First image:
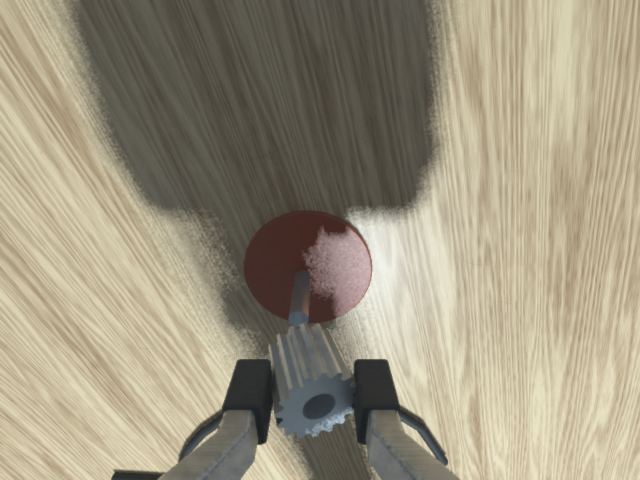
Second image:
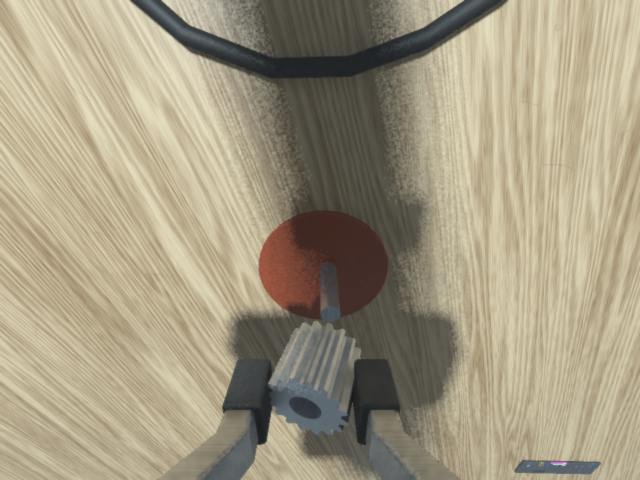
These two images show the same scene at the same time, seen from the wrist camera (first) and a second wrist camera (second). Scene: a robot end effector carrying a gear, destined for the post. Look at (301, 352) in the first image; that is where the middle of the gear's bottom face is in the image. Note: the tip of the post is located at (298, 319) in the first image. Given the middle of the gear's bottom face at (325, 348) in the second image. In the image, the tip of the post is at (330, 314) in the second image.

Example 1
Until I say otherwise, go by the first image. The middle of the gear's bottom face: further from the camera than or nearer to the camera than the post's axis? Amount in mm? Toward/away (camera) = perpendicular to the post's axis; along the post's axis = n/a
0.1 mm further

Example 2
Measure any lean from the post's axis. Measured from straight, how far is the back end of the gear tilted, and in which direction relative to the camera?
3°, toward the camera

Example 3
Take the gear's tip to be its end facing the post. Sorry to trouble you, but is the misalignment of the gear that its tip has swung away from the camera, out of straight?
Yes

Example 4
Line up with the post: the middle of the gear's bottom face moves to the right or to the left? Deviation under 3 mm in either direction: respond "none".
none

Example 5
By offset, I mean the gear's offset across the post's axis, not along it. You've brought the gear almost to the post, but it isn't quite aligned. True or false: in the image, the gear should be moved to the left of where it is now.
True

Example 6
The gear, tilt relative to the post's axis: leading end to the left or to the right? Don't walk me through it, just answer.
Left

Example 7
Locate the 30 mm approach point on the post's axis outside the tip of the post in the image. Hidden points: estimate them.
(291, 383)

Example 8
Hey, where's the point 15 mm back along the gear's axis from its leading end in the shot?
(313, 387)

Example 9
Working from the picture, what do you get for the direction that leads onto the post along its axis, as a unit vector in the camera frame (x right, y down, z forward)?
[0.00, -0.40, 0.91]

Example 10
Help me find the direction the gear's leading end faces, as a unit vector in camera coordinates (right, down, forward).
[-0.29, -0.36, 0.88]

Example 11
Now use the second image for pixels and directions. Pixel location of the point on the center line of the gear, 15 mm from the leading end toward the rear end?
(311, 387)

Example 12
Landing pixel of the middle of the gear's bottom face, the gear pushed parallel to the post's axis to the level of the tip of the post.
(324, 313)

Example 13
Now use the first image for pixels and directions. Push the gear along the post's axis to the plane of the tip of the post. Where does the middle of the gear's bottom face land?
(304, 319)

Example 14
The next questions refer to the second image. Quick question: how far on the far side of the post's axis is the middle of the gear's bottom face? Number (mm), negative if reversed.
-0.4

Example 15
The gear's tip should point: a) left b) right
a

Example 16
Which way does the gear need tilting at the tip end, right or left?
Left
